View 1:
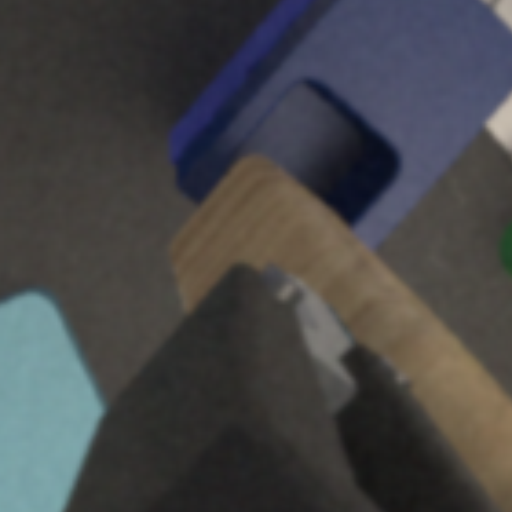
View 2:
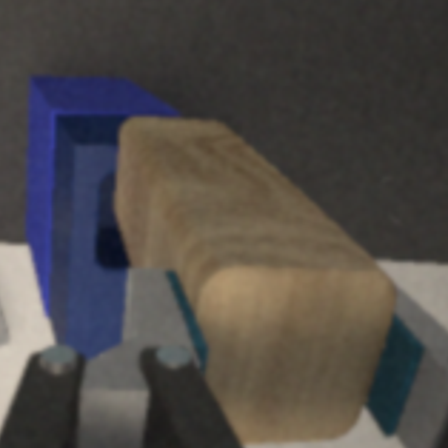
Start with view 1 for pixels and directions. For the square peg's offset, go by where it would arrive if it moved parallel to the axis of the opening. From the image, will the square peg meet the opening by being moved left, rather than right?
No

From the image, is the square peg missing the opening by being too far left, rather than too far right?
Yes

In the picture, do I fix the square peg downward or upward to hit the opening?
Fix it upward in the picture.

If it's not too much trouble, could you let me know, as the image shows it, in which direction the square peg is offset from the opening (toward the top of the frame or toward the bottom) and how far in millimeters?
Toward the bottom of the frame, 17.3 mm
